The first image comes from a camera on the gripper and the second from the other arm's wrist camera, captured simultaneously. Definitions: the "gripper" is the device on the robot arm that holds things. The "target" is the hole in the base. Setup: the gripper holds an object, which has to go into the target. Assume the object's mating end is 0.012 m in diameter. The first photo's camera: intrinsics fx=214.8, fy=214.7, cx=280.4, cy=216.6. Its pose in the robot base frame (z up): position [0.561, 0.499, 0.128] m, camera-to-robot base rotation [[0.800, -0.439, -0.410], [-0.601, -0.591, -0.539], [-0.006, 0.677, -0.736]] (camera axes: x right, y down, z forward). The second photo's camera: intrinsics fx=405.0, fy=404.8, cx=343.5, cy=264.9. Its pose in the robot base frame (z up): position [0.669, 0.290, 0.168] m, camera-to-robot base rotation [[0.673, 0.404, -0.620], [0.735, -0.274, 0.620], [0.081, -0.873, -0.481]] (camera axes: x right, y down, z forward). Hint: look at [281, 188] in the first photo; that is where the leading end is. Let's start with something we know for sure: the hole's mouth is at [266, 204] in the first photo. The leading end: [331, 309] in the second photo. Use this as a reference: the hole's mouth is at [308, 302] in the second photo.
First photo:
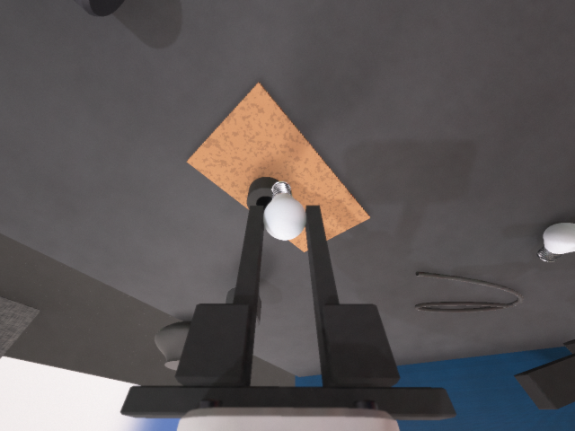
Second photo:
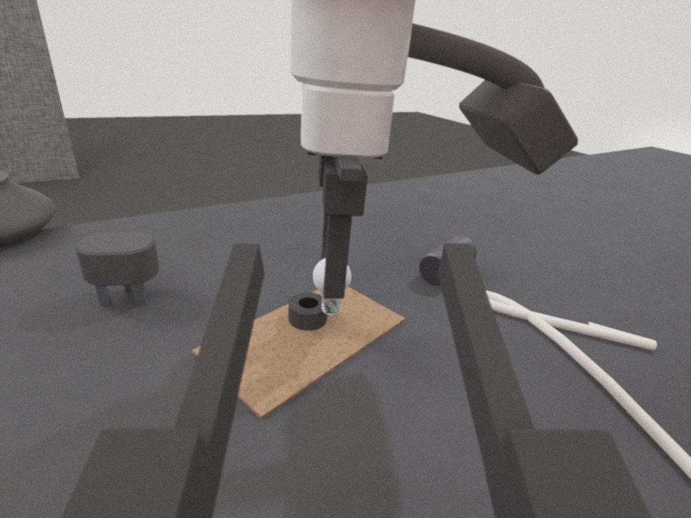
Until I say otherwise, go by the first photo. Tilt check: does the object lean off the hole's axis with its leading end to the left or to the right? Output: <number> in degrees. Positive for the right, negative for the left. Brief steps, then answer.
Leading end at [281, 188]
30 mm back along its center line: [285, 223]
If it were straight, that would be at [281, 222]
The difference has a component of 4.4 px to the right
At about 1.92 px/mm, that's 4.4 / 1.92 = 2.3 mm
Its back end leans asin(2.3 / 30) = 4° that way, so its leading end points to the left
=> -4

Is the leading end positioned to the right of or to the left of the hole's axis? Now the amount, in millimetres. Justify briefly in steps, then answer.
Leading end at [281, 188], hole at [266, 204]
Gap along the axis ≈ 2.0 mm
Pushed straight in, it lands at [281, 186]
Its miss has a component of 14.3 px to the right
Scale that way ≈ 1.54 px/mm
Offset = 14.3 / 1.54 = 9.3 mm
=> Right, 9.3 mm

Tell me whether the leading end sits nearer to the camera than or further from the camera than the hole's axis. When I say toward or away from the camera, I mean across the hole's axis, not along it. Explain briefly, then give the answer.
The first photo: leading end at [281, 188], hole at [266, 204]
The second photo: leading end at [331, 309], hole at [308, 302]
Let g be the gap along the axis, d the offset away from the first photo's camera, and s the offset to the right in the first photo
s ≈ 9.3 mm
In the first photo it looks -10.4 mm out along the axis: 0.63 g + 0.77 d - 0.04 s = -10.4
In the second photo it looks 14.5 mm across the axis (right is positive): -1.0 d - 0.02 s = 14.5
Solving: g = 2.0 mm, d = -14.7 mm
=> Nearer
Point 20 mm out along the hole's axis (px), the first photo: [264, 224]
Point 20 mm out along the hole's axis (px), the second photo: [309, 276]
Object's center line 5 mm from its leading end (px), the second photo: [331, 303]
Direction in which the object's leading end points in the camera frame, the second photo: [-0.04, 0.84, 0.55]
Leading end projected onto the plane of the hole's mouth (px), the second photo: [330, 312]

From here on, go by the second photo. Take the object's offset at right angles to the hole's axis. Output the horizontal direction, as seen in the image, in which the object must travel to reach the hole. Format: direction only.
left
